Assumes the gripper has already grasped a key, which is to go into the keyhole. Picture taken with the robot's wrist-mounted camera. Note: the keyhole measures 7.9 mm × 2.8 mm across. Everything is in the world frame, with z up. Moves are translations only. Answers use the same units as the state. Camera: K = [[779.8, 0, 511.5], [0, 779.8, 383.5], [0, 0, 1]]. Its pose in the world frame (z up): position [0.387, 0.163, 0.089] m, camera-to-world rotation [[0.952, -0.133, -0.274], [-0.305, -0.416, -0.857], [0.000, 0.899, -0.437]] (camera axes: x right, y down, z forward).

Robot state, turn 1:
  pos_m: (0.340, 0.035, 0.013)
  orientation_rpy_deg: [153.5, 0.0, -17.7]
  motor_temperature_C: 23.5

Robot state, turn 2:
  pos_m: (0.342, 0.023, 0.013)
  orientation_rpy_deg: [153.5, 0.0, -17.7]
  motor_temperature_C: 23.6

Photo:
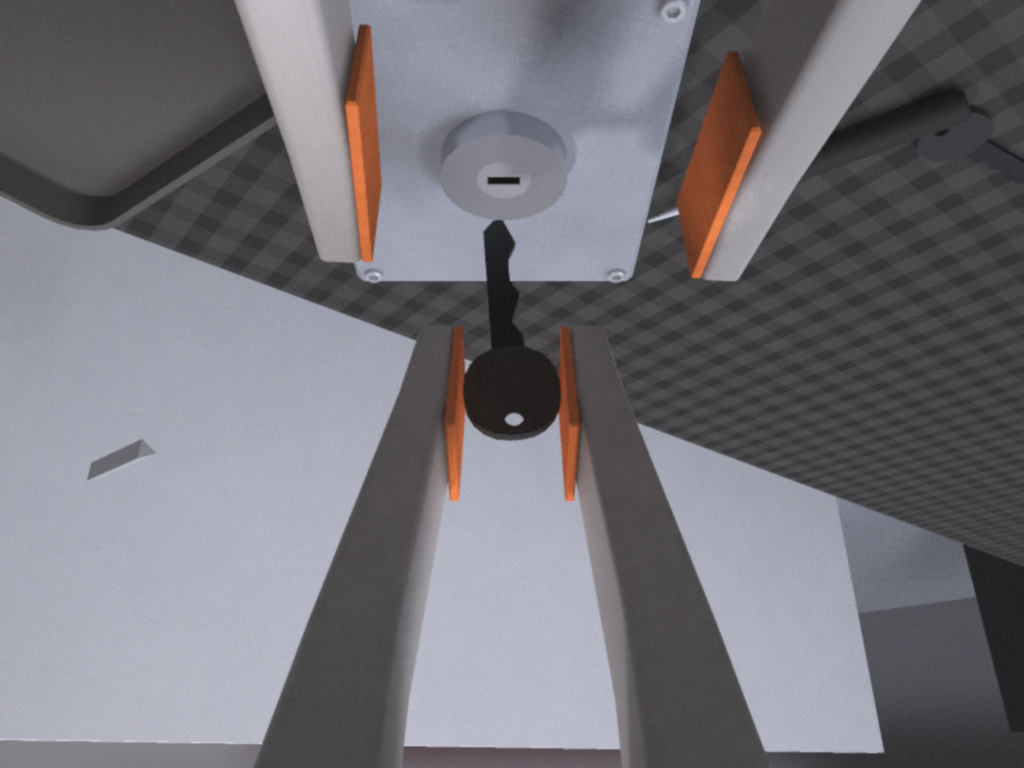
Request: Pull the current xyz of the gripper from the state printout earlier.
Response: (0.342, 0.023, 0.013)

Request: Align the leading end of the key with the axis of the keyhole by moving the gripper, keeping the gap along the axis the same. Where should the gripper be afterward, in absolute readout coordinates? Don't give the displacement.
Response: (0.342, 0.019, 0.013)
